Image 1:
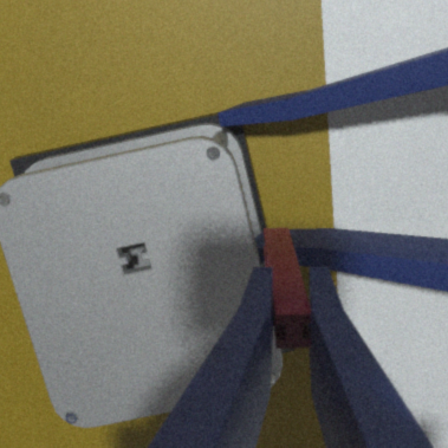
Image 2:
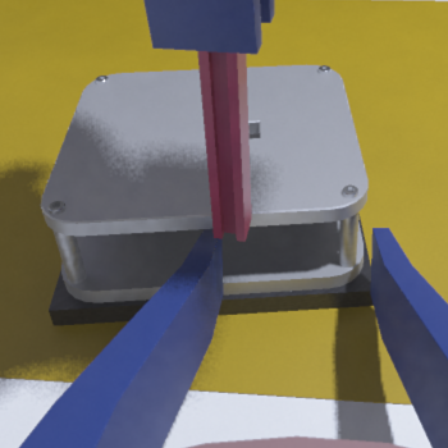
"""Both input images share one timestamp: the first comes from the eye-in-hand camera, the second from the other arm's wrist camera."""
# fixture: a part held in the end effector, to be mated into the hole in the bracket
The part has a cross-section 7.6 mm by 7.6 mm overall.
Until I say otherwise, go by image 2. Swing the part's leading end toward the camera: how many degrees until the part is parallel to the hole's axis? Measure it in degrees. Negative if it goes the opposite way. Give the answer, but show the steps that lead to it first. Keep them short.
Leading end at [233, 228]
30 mm back along its center line: [227, 130]
If it were straight, that would be at [223, 124]
The difference has a component of 6.4 px toward the camera
At about 2.59 px/mm, that's 6.4 / 2.59 = 2.5 mm
Its rear end leans asin(2.5 / 30) = 5° that way, so its leading end points away from the camera
Answer: +5
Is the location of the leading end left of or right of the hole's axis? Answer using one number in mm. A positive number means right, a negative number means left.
-5.2
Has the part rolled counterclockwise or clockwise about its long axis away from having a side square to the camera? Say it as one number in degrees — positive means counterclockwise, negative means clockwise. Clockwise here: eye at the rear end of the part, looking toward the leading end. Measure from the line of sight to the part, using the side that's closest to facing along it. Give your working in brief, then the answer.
Across its leading end, its midline runs from [217, 226] to [248, 230]
Square to the camera, that would run from [217, 229] to [248, 226]
So it's rolled about 15° clockwise
Answer: -15
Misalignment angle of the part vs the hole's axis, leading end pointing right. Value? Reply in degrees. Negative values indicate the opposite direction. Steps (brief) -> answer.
Leading end at [233, 228]
30 mm back along its center line: [227, 130]
If it were straight, that would be at [223, 124]
The difference has a component of 3.5 px right
At about 4.72 px/mm, that's 3.5 / 4.72 = 0.7 mm
Its rear end leans asin(0.7 / 30) = 1° that way, so its leading end points left
Answer: -1
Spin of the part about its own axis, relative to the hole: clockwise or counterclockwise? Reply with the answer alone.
Clockwise
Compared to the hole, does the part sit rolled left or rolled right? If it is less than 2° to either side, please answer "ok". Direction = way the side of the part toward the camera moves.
Left
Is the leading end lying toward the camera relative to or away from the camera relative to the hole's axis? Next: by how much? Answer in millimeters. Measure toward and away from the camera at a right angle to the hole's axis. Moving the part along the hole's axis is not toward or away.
Toward, 44.1 mm
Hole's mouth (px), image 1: [133, 259]
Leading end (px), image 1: [276, 239]
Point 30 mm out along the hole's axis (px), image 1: [111, 296]
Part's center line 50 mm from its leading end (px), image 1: [287, 296]
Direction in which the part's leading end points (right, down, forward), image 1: [-0.07, -0.17, 0.98]
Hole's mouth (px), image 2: [244, 129]
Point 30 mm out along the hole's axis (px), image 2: [238, 38]
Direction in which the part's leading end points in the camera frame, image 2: [-0.02, 0.77, 0.63]
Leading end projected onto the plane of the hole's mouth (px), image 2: [233, 232]
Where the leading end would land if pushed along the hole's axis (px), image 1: [276, 238]
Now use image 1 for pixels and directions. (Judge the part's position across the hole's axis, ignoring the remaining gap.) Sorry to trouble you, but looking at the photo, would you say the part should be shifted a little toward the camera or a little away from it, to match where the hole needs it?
away
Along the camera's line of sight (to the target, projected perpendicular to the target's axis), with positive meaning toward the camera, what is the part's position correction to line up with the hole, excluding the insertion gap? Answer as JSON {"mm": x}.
{"mm": -20.9}
